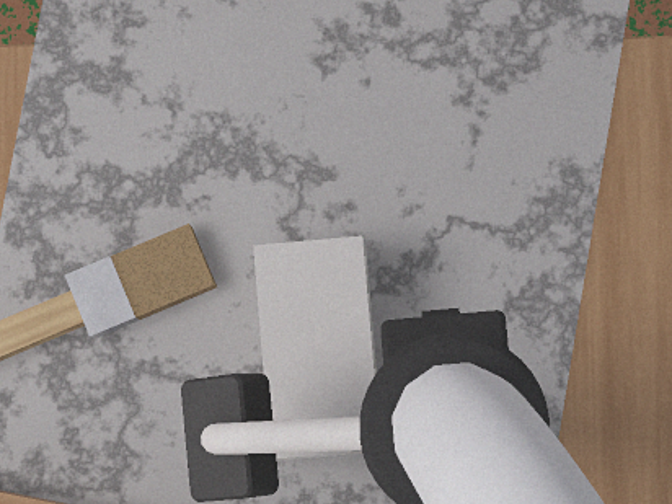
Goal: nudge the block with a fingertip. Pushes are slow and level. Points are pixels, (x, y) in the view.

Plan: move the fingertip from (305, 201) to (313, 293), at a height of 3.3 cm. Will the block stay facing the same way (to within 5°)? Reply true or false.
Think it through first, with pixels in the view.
In the view, it goes mostly down.
The center of mass is at (319, 350).
The push's line passes through the center of mass.
Pushing down, through the center of mass, slides it with almost no turn.
Answer: true
